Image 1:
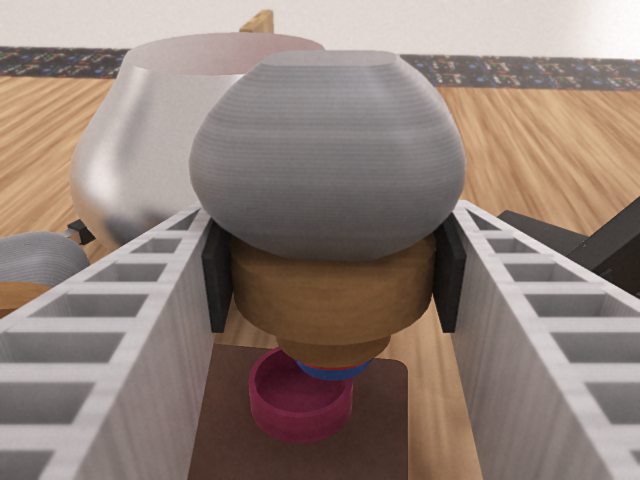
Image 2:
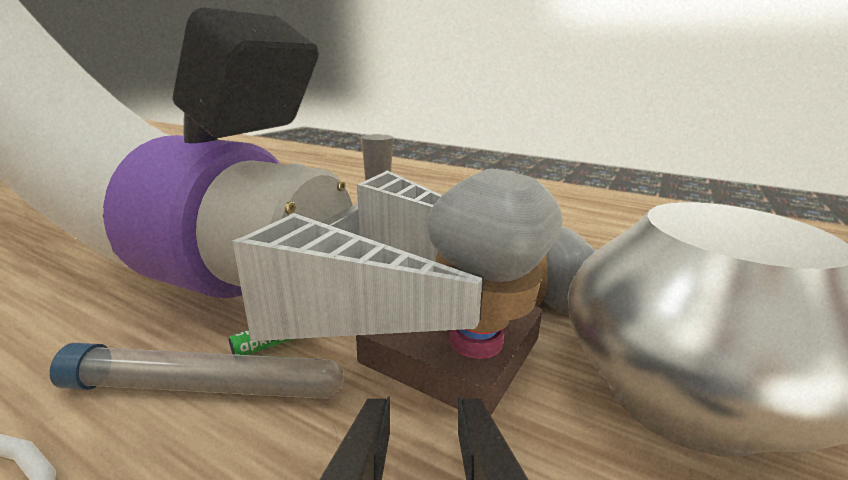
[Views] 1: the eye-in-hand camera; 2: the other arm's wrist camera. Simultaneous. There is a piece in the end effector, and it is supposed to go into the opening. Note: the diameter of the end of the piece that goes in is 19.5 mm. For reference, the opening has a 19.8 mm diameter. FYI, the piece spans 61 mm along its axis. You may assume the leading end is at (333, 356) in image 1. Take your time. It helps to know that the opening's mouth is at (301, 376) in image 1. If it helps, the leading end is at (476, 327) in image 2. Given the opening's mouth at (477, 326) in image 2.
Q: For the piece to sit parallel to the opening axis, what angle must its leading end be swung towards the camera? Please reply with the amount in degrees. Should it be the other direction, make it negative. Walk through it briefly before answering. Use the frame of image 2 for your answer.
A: If it were straight, the piece would be seen about 55° from end-on
It's seen about 55° from end-on
Its rear end leans 55 - 55 = 0°
So: 0
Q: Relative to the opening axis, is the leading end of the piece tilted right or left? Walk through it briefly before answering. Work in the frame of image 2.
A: Leading end at (476, 327)
50 mm back along its center line: (499, 208)
If it were straight, that would be at (486, 207)
The difference has a component of 13.0 px right
At about 2.92 px/mm, that's 13.0 / 2.92 = 4.5 mm
Its rear end leans asin(4.5 / 50) = 5° that way, so its leading end points left
So: Left
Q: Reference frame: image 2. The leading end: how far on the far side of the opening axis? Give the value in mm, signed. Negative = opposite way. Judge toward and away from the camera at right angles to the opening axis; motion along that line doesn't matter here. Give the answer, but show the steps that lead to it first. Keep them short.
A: Image 2: leading end at (476, 327), opening at (477, 326)
Image 1: leading end at (333, 356), opening at (301, 376)
Let g be the gap along the axis, d the offset away from image 2's camera, and s the offset to the right in image 2
s ≈ -0.6 mm
In image 2 it looks -0.3 mm out along the axis: 0.82 g + 0.57 d = -0.3
In image 1 it looks 7.0 mm across the axis (right is positive): -0.98 d - 0.2 s = 7.0
Solving: g = 4.5 mm, d = -7.0 mm
So: -7.0
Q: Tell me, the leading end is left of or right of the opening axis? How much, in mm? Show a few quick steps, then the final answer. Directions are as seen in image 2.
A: Leading end at (476, 327), opening at (477, 326)
Gap along the axis ≈ 4.5 mm
Pushed straight in, it lands at (475, 336)
Its miss has a component of 1.4 px left
Scale that way ≈ 2.49 px/mm
Offset = 1.4 / 2.49 = 0.6 mm
So: 0.6 mm left
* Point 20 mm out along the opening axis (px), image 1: (298, 301)
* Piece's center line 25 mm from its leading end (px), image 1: (332, 250)
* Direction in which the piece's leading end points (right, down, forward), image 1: [0.02, 0.90, 0.43]
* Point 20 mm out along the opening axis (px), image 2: (481, 284)
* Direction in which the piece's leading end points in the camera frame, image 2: [-0.11, 0.90, 0.42]
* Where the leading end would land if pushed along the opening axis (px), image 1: (333, 372)
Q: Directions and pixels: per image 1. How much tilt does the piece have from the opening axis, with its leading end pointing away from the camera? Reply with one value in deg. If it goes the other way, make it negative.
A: -5
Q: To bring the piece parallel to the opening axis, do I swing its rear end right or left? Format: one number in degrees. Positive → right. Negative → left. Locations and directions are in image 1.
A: 1
